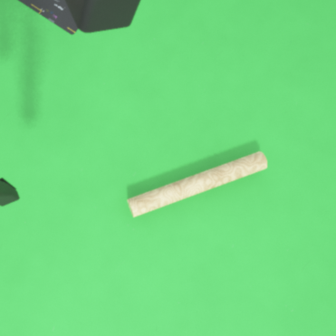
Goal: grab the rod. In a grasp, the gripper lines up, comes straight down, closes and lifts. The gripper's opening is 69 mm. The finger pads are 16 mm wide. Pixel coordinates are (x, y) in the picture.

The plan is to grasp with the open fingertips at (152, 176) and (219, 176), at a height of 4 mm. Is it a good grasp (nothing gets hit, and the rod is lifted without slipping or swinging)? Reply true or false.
false
